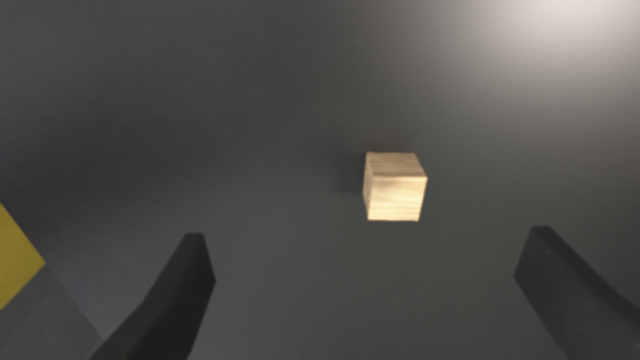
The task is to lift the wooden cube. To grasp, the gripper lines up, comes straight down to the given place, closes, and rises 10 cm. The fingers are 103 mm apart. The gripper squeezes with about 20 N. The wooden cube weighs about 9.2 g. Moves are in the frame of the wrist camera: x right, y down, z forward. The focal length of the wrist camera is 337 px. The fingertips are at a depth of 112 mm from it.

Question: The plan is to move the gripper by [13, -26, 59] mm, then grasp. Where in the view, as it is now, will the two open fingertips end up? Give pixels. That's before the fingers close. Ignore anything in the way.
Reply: [274, 180] and [477, 176]

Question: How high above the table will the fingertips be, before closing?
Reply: 12 mm

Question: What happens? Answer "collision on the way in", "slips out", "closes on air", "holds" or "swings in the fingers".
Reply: holds

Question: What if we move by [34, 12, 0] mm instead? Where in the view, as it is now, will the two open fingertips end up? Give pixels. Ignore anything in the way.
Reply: [311, 294] and [623, 289]

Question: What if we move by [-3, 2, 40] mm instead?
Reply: [231, 242] and [460, 238]

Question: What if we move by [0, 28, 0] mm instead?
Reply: [210, 342] and [521, 338]

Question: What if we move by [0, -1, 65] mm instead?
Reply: [250, 229] and [447, 225]

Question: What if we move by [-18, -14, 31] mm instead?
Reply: [191, 209] and [434, 204]

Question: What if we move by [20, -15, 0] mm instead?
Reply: [269, 213] and [581, 207]

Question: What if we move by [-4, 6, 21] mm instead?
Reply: [217, 263] and [479, 258]

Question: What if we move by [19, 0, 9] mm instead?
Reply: [270, 253] and [558, 248]
